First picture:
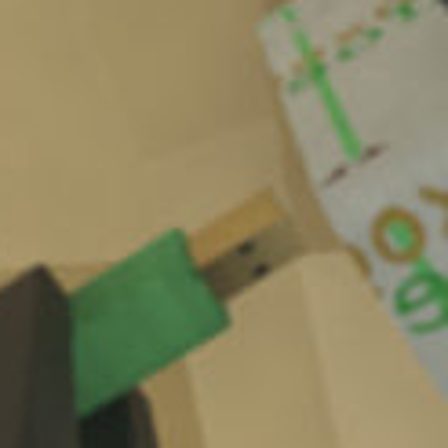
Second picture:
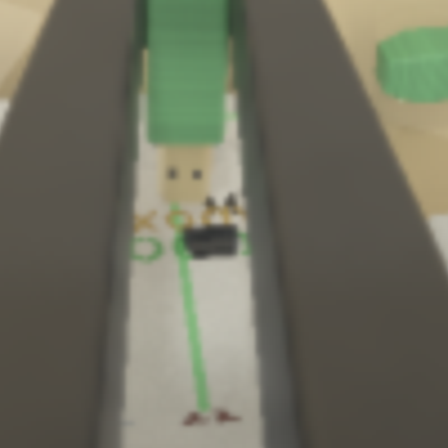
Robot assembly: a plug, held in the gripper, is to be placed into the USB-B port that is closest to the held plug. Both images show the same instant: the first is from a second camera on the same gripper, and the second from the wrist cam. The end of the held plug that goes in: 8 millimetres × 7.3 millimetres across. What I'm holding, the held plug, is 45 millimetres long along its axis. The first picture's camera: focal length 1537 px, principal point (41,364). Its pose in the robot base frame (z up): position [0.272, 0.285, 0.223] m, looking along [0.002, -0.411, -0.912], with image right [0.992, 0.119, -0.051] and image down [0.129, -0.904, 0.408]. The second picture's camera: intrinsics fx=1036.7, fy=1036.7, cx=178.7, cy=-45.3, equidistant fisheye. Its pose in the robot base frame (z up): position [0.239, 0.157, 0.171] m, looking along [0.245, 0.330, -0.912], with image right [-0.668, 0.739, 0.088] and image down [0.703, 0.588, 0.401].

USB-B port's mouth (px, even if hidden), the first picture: (330,171)
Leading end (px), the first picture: (290,221)
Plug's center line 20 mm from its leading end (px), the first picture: (150,308)
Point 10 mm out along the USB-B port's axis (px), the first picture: (256,218)
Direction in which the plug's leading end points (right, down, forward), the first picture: [0.82, -0.51, -0.26]
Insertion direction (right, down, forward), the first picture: [0.82, -0.51, -0.27]
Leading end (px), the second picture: (183,190)
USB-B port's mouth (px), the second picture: (211,241)
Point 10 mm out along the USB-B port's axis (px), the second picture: (212,188)
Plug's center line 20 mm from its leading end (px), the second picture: (185,76)
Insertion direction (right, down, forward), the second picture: [0.00, 0.92, 0.40]
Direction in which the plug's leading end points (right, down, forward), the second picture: [-0.01, 0.91, 0.41]
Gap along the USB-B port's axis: 7.3 mm
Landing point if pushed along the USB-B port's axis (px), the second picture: (183,227)
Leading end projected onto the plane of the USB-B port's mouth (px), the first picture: (343,188)

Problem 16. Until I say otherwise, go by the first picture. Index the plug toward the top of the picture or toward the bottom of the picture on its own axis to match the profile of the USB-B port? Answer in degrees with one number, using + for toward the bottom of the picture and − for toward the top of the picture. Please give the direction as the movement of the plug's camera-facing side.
-5

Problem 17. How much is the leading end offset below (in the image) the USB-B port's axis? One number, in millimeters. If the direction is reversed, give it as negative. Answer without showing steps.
2.5

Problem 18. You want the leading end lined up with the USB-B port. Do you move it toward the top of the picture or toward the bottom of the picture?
Up

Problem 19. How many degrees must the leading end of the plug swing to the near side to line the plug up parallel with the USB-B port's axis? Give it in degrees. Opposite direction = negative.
1

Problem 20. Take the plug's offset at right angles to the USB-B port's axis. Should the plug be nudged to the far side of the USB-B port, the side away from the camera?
No

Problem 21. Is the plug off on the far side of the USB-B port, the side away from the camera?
Yes
